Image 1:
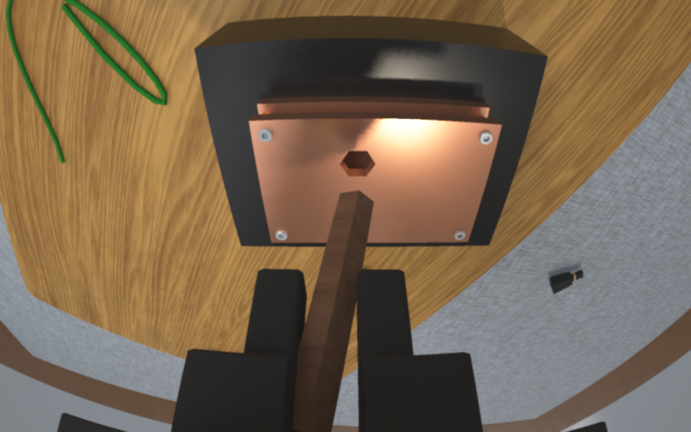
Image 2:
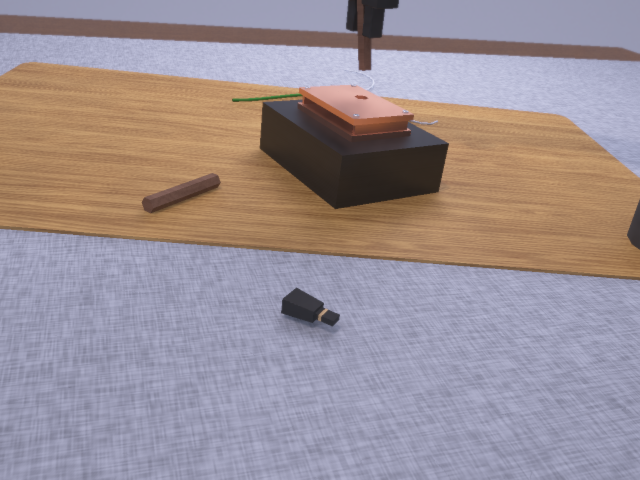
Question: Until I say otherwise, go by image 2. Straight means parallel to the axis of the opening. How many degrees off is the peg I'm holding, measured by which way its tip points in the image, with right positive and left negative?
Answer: 9°
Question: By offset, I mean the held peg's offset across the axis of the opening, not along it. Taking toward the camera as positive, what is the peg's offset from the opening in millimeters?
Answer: -2 mm
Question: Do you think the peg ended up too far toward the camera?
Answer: No
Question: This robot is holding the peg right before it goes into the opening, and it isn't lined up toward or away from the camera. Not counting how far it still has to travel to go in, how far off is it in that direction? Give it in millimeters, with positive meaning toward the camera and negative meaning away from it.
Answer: -2 mm
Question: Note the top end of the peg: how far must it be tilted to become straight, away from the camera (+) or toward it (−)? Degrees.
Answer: -5°
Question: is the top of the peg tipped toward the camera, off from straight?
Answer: no
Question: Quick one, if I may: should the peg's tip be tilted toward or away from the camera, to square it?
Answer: Away
